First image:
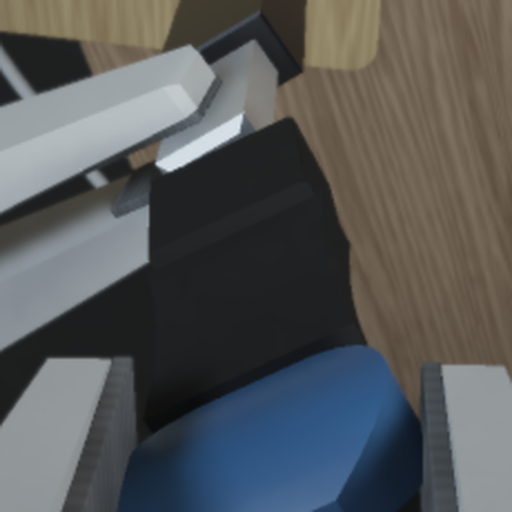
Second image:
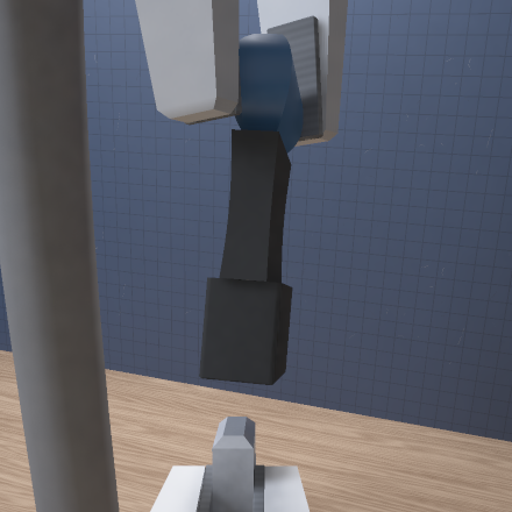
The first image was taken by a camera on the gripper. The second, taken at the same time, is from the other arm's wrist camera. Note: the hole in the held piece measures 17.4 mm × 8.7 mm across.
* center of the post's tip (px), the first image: [211, 162]
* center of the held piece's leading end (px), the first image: [241, 185]
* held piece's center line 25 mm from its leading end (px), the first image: [252, 287]
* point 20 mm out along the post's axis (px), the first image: [197, 232]
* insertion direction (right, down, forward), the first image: [-0.01, -0.37, 0.93]
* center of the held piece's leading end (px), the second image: [245, 375]
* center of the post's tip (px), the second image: [235, 425]
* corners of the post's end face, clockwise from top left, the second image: [227, 416], [246, 416], [243, 435], [222, 435]
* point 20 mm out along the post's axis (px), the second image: [234, 322]
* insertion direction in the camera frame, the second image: [0.00, 1.00, 0.09]
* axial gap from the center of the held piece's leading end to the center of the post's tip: 8.8 mm
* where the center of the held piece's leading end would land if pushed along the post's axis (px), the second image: [245, 418]
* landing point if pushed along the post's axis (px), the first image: [245, 156]
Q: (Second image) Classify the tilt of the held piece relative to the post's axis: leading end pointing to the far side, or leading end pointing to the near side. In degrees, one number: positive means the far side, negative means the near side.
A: -5
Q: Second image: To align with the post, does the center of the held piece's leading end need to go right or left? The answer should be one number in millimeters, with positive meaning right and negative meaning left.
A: -2.1
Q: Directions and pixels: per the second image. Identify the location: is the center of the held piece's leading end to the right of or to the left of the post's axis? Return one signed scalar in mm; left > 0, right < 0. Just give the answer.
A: -2.1
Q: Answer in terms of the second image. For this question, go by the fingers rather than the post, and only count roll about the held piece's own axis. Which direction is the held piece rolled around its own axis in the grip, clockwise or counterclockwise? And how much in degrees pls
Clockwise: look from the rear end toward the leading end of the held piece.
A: counterclockwise, 25°
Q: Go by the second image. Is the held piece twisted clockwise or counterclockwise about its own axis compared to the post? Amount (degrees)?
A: clockwise, 7°
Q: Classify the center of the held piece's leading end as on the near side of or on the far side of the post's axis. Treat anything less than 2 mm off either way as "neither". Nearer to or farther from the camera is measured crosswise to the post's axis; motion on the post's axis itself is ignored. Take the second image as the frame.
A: far side
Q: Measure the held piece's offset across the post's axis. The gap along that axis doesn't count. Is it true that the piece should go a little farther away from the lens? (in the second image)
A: No
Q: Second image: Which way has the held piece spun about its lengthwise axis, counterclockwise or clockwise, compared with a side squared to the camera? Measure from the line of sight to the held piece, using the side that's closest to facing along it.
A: clockwise
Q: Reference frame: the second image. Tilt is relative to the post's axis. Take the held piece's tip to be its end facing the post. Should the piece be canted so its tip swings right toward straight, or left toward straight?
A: Right
